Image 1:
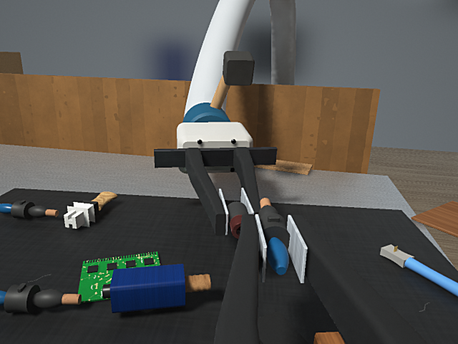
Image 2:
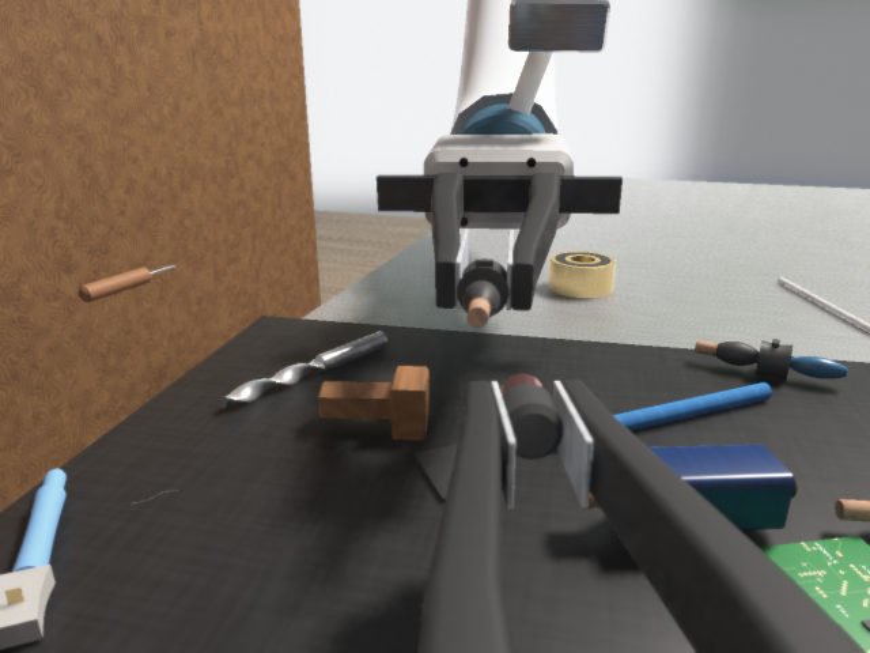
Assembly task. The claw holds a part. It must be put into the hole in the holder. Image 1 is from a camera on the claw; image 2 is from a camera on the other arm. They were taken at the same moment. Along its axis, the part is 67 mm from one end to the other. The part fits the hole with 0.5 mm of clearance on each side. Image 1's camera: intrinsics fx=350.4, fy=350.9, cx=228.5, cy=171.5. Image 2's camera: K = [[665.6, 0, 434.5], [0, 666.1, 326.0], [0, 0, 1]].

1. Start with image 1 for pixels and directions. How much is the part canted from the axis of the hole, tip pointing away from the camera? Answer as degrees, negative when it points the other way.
3

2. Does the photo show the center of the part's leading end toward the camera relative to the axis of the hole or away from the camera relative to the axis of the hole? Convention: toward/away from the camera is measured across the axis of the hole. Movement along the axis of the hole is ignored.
toward

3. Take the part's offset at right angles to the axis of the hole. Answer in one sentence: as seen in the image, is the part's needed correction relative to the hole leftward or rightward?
Its needed correction is leftward.

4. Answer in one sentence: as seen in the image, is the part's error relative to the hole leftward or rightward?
Its error is rightward.
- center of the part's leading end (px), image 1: x=265, y=202
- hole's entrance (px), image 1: x=241, y=231
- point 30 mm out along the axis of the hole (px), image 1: x=249, y=259
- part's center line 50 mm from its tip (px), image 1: x=276, y=248
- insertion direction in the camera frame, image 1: [-0.12, -0.40, 0.91]
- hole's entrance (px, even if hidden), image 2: x=521, y=393
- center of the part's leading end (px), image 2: x=477, y=317
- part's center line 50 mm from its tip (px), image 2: x=485, y=278
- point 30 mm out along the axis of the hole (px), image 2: x=511, y=360
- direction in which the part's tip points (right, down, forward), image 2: [-0.12, 0.30, -0.95]
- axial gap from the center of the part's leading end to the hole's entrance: 3.0 mm
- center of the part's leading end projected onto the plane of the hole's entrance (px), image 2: x=478, y=320
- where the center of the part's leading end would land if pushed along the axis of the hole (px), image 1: x=264, y=199

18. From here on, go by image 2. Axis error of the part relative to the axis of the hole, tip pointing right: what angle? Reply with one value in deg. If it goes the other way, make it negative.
-6

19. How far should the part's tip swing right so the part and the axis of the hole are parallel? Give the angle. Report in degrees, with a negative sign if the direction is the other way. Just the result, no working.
6

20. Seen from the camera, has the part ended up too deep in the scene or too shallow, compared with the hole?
Too shallow

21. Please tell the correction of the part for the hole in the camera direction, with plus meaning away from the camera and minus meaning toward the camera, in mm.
+25.3 mm

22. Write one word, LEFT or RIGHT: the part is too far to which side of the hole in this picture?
LEFT

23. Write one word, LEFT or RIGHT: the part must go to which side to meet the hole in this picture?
RIGHT
